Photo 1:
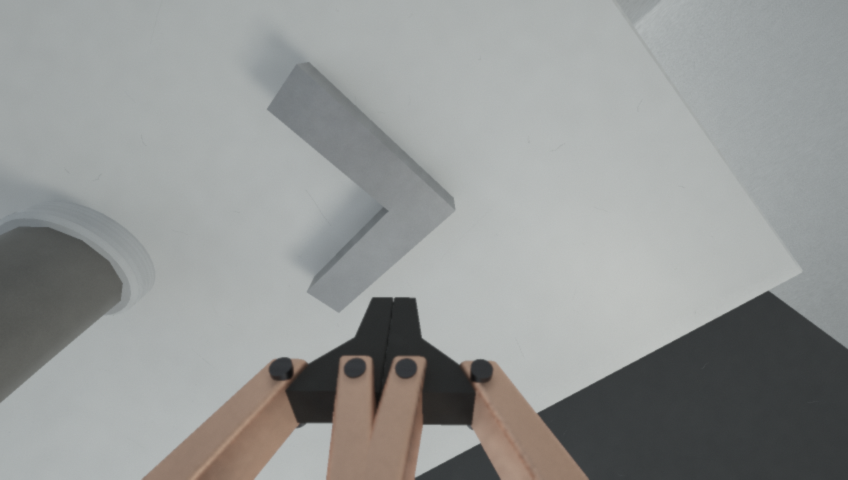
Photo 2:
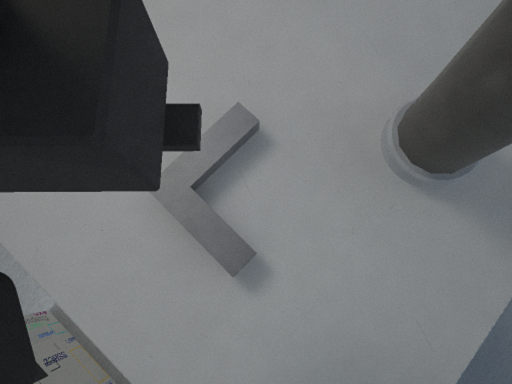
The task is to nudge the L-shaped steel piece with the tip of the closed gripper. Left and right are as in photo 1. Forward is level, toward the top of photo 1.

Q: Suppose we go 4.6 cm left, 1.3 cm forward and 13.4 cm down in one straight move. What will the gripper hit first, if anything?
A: The L-shaped steel piece
